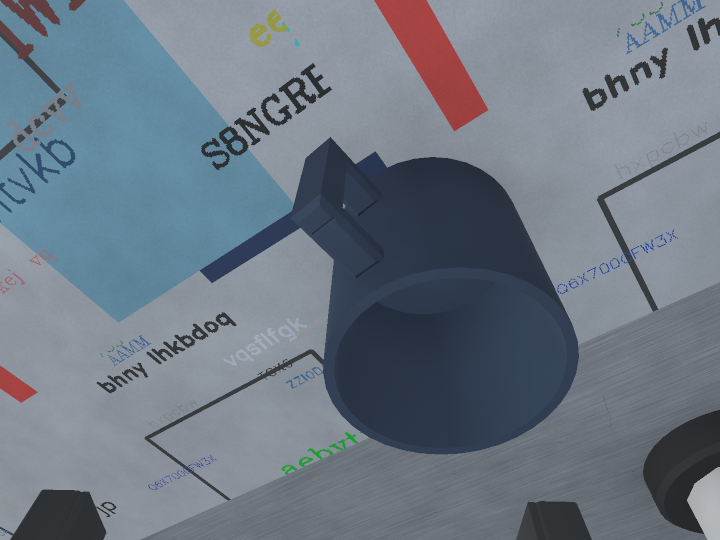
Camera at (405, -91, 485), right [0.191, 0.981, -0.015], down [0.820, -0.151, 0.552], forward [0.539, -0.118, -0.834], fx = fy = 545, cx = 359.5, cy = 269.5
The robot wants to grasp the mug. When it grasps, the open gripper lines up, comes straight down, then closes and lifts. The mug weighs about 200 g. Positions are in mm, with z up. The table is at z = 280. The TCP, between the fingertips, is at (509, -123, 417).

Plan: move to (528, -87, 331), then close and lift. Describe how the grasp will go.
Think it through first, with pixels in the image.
Open fingertips: (317, 308) and (570, 314)
Their height above the table: 51 mm
Way in: clear.
The fingers overlap it by 29 mm from their tips.
Width at the pads: 78 mm
Once gripped, the pads press on it head-on.
Weight: about 200 g
Center of mass: (425, 277), 3 mm horizontally from the middle of where it's gripped
The pads can hold that.
Answer: It's held firmly, and lifts cleanly.

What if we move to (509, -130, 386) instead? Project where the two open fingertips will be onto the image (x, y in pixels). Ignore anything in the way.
(126, 405) and (469, 413)
